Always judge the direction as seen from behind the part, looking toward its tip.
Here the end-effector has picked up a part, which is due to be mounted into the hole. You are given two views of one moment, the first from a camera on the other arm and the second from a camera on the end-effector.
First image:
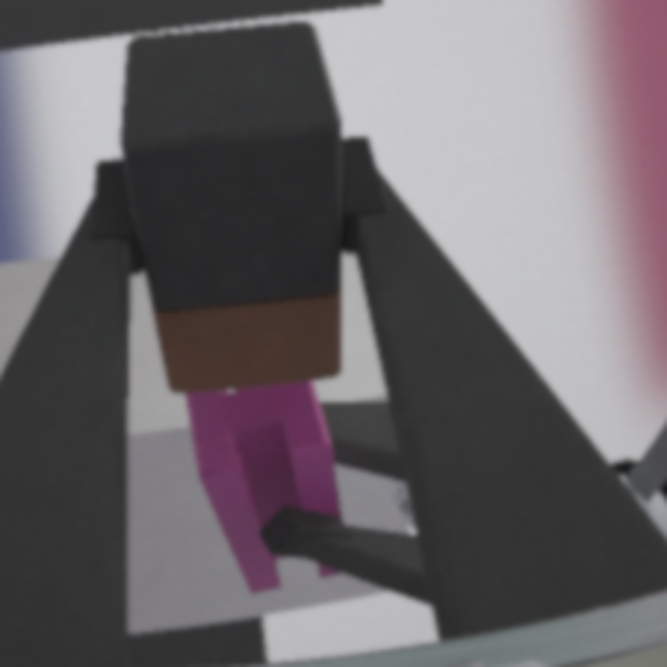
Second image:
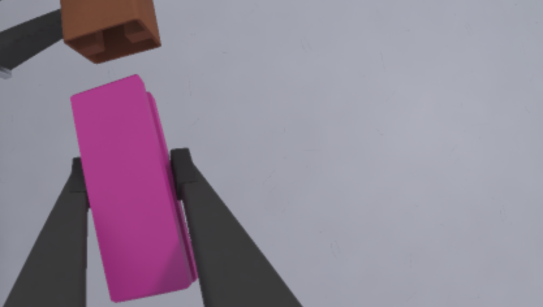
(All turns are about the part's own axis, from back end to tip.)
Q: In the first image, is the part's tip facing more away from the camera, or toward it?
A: Toward
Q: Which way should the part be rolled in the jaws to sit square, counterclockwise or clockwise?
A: Clockwise
